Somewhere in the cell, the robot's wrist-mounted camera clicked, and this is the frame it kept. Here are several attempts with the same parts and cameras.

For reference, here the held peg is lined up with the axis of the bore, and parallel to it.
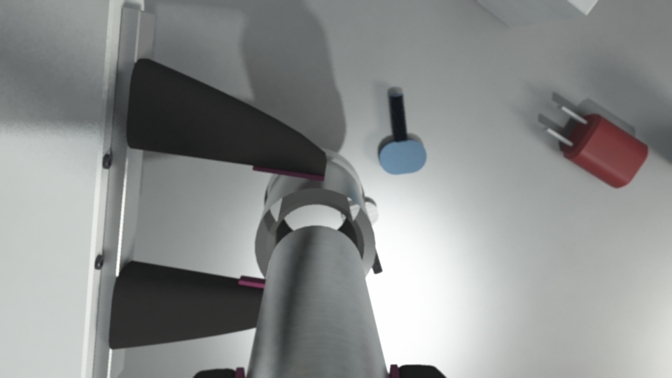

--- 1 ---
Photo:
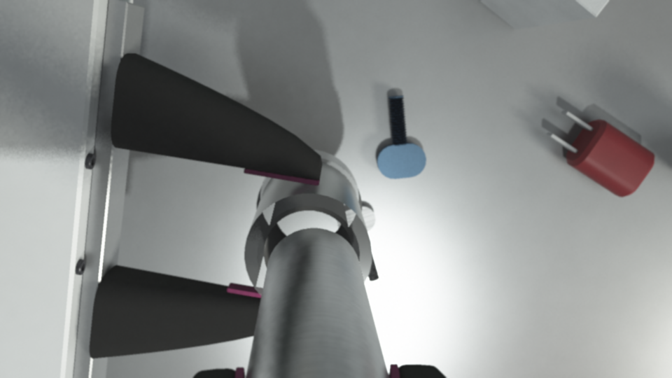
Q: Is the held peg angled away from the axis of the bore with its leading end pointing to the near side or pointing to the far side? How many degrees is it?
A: 1° to the far side

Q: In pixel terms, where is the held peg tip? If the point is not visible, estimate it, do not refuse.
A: (313, 271)

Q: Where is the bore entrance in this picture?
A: (308, 255)

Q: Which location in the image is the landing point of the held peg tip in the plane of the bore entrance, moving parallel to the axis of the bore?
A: (313, 260)

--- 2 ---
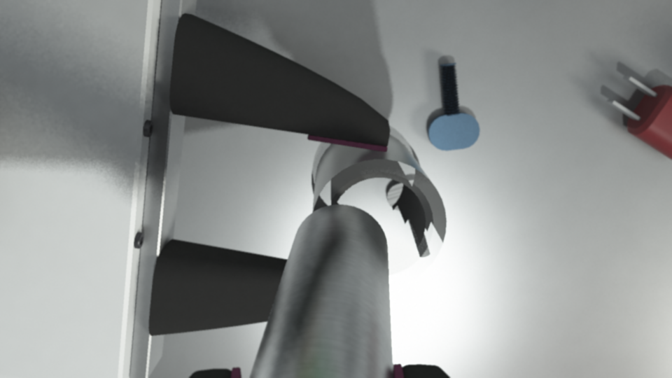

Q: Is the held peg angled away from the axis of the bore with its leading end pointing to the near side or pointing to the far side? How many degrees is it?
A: 4° to the near side

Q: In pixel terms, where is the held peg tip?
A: (340, 246)

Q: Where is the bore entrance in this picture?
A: (379, 225)

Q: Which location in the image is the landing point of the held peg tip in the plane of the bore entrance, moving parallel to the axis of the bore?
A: (340, 244)

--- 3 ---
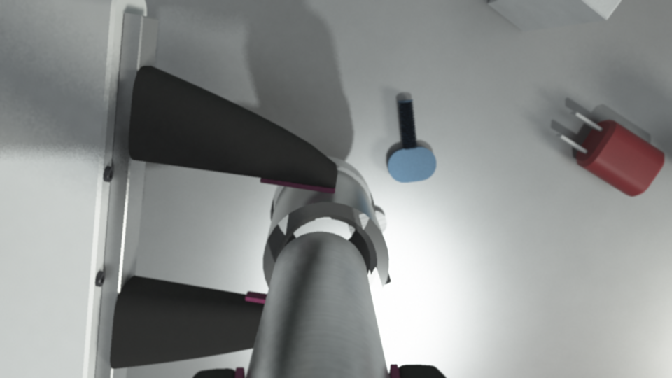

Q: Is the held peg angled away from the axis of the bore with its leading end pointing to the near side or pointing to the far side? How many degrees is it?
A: 2° to the far side

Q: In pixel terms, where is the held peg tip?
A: (320, 274)

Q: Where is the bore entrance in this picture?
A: (326, 263)

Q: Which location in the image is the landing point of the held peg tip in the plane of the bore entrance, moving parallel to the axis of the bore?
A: (319, 263)

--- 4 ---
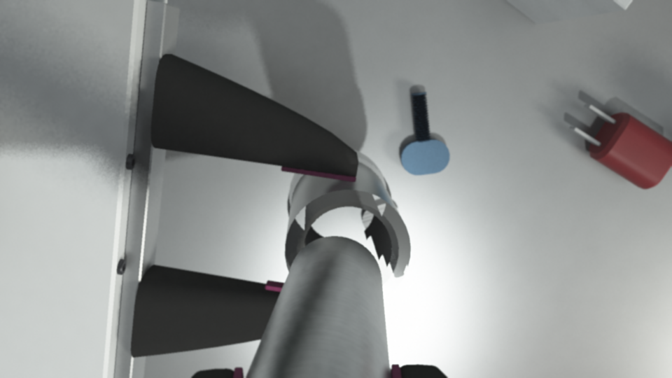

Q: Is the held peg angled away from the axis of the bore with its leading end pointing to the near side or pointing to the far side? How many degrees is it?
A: 3° to the far side

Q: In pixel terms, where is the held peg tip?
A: (335, 279)

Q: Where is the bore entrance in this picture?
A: (348, 251)

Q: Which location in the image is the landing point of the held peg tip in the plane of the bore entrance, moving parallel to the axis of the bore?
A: (334, 266)

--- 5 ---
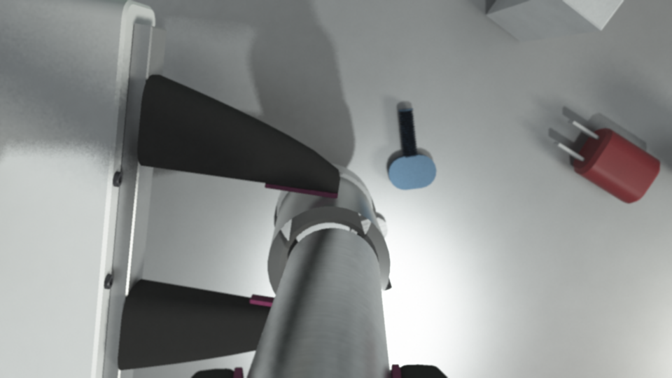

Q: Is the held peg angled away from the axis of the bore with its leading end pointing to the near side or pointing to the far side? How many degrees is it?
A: 0°

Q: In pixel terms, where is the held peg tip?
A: (333, 271)

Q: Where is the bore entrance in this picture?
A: (329, 266)

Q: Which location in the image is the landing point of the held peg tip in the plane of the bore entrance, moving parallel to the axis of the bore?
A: (331, 255)

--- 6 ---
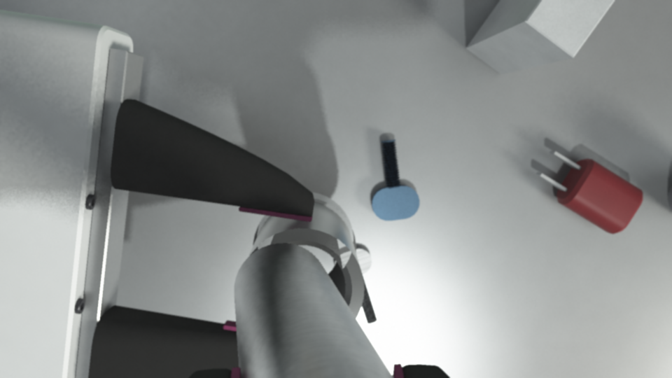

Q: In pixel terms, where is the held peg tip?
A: (280, 287)

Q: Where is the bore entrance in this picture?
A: (302, 289)

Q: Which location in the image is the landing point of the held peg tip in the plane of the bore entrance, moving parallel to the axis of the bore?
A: (283, 275)

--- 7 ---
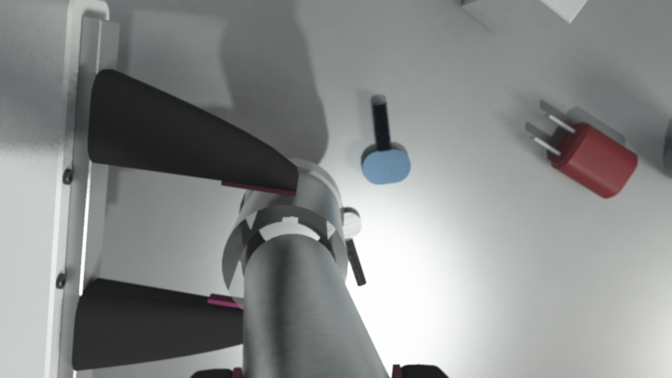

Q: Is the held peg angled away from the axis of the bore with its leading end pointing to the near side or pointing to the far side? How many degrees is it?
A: 3° to the far side

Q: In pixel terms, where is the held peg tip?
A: (291, 277)

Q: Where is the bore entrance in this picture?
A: (285, 266)

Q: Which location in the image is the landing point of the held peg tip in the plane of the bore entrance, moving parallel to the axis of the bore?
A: (292, 263)
